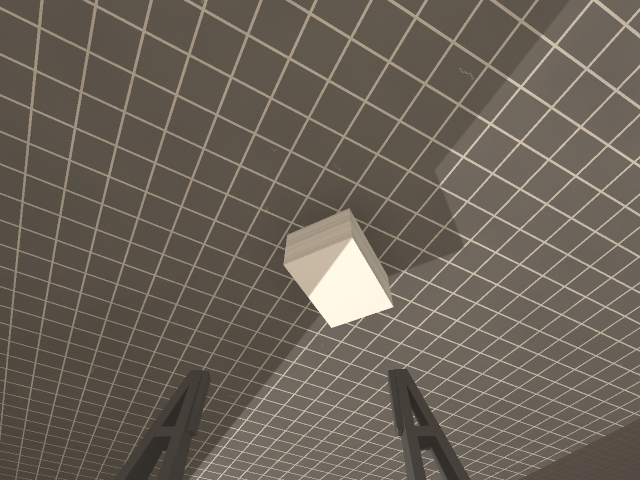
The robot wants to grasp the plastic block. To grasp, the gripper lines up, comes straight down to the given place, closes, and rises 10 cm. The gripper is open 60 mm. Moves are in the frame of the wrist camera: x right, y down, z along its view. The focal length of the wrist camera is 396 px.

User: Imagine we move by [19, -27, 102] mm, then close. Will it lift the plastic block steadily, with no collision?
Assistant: Yes

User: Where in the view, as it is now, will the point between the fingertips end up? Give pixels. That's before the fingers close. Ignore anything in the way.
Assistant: [339, 270]

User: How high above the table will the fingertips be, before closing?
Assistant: 14 mm

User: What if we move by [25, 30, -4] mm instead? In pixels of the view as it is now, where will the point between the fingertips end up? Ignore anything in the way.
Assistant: [372, 469]

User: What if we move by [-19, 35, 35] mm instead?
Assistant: [258, 428]

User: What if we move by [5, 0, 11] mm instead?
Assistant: [314, 363]

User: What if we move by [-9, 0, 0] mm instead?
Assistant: [270, 373]

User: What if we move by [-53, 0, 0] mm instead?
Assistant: [143, 373]

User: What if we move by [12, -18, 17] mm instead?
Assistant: [333, 310]

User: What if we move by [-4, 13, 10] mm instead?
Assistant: [287, 399]
